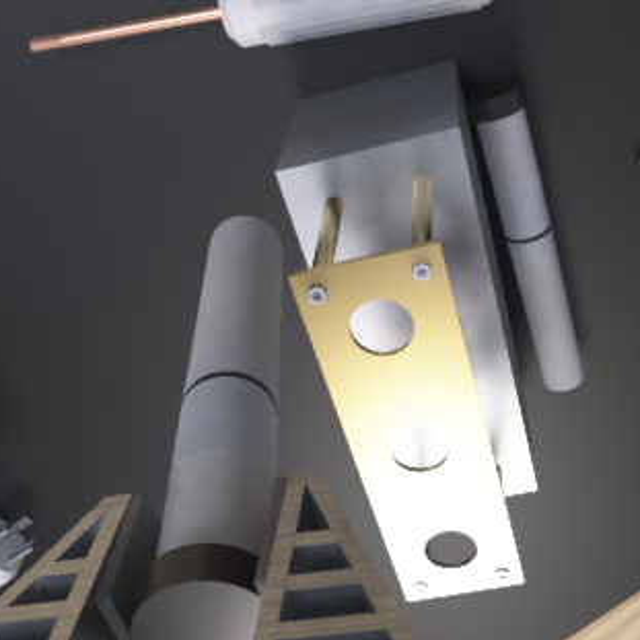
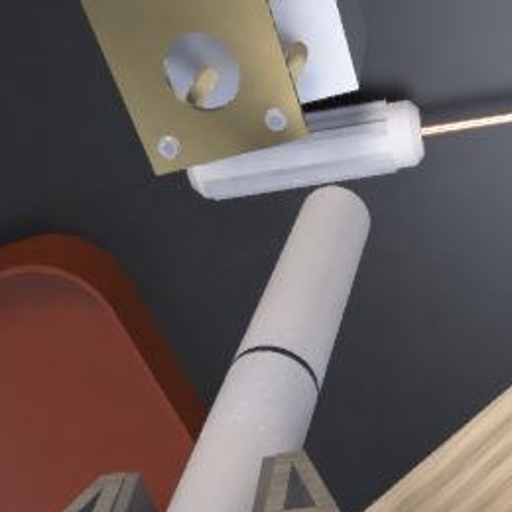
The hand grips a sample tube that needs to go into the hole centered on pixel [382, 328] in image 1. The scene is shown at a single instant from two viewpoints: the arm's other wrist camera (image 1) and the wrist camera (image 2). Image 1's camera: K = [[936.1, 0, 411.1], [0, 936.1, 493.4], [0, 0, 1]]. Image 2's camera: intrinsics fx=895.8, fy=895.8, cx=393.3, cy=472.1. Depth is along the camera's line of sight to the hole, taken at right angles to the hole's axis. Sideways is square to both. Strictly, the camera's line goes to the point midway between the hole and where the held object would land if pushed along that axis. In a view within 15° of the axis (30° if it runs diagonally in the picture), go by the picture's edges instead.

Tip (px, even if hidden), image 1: (246,247)
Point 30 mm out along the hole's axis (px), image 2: (173,124)
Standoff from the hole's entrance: 11.8 mm
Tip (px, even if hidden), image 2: (336,217)
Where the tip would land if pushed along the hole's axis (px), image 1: (254,223)
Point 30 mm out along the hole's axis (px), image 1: (376,400)
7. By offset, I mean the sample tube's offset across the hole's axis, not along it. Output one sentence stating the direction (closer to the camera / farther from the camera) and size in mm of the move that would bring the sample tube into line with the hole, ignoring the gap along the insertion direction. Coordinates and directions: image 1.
Move it 19.3 mm farther from the camera.
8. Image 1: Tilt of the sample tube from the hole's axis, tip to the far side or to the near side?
Far side
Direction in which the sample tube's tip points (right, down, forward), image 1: [-0.09, -0.63, 0.77]
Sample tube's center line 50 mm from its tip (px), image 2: (288,345)
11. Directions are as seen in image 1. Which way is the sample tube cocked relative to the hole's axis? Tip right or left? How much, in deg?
Left, 6°
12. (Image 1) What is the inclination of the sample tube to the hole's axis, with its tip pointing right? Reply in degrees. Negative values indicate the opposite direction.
-6
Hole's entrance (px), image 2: (202,73)
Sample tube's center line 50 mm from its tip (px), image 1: (233,373)
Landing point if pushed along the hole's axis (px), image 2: (339,194)
